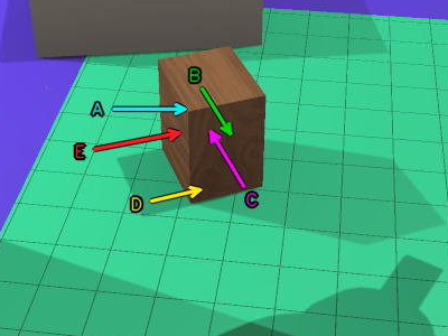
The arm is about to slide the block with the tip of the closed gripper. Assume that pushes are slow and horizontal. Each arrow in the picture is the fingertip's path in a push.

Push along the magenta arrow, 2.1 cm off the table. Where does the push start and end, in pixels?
From [243, 186] to [211, 132]

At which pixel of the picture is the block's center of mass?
[210, 123]

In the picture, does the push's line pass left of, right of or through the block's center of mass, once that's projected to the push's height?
Through it

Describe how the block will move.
It slides along with almost no turn.
